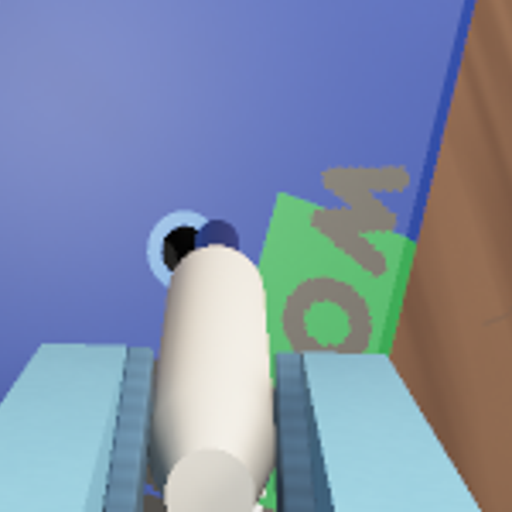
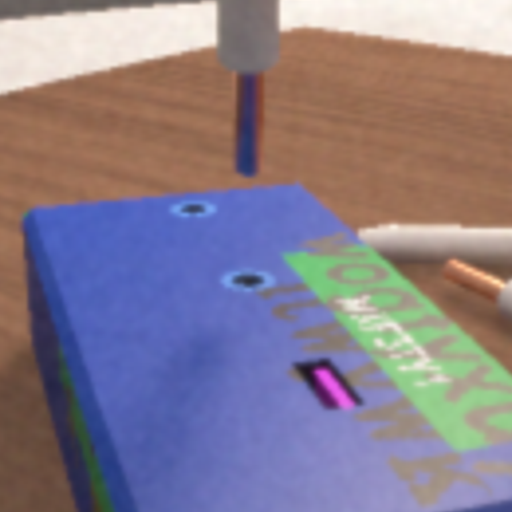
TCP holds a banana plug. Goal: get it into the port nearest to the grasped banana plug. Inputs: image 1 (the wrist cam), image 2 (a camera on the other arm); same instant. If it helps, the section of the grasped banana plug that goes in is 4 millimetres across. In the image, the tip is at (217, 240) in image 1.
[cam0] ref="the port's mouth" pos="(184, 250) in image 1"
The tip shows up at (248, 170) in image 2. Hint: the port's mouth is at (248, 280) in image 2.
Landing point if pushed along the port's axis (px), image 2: (248, 280)
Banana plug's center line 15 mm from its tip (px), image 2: (248, 77)
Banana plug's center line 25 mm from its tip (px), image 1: (214, 321)
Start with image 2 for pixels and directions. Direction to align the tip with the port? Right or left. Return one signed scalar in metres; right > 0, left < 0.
-0.0001
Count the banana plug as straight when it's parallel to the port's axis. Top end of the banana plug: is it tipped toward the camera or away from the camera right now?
toward
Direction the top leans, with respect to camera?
Toward the camera.
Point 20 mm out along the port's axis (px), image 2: (247, 142)
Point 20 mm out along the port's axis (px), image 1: (225, 237)
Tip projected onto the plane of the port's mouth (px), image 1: (185, 251)
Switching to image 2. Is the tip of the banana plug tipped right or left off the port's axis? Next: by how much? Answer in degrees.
0.0°
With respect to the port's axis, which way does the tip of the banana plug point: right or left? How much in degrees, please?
0.0°
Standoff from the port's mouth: 0.0161 m
